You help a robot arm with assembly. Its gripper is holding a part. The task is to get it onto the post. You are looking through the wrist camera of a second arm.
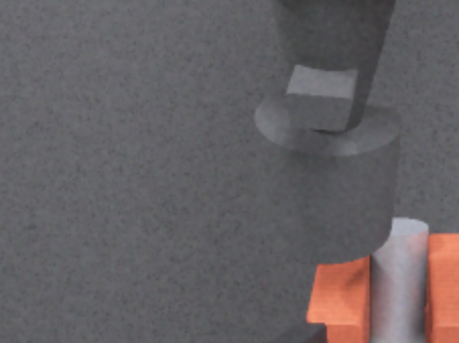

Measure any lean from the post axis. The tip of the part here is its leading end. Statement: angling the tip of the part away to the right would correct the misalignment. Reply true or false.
true
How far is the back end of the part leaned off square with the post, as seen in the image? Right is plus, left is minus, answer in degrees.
3.1°
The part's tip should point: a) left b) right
b
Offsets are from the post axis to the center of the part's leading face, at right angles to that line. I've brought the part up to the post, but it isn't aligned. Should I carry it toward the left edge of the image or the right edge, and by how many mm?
The right edge, 12.9 mm
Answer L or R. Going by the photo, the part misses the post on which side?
L
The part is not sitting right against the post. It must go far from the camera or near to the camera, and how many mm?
Far from the camera, by 17.2 mm.
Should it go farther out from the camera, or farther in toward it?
Farther out from the camera, 17.2 mm.
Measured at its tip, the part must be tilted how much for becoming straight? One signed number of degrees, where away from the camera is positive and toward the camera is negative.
-19.6°
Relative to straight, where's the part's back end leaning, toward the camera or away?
It's leaning toward the camera.
